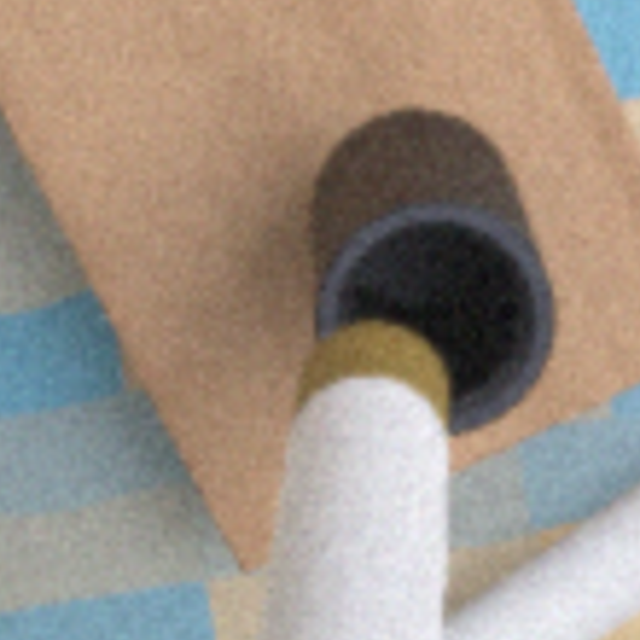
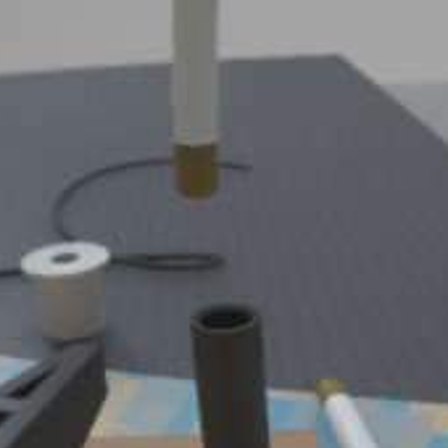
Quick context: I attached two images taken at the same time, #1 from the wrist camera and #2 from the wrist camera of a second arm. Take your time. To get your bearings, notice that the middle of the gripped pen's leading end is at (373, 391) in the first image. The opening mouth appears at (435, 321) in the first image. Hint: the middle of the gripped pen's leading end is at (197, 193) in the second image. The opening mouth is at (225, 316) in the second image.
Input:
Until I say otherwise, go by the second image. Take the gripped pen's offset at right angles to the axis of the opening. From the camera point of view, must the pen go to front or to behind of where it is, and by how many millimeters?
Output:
To behind, 3 mm
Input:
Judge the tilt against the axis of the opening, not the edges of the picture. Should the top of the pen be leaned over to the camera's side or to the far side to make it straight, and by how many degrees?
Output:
To the far side, 4.7 degrees.
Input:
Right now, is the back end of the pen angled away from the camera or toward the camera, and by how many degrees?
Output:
Toward the camera, 4.7 degrees
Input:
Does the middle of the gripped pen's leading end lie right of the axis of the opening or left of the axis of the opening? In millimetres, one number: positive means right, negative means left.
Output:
-5
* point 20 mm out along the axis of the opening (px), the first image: (447, 381)
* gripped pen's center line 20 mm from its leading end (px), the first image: (363, 491)
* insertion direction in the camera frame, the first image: [0.00, -0.29, 0.96]
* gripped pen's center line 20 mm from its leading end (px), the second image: (195, 107)
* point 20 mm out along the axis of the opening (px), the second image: (219, 239)
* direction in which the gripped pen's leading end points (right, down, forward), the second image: [-0.05, 0.92, 0.39]
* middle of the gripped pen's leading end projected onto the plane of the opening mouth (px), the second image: (207, 323)
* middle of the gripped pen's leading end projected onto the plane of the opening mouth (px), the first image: (363, 292)
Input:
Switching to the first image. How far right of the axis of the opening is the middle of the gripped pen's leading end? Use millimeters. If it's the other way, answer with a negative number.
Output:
-5
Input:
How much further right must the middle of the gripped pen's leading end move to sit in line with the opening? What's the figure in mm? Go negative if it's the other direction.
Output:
5
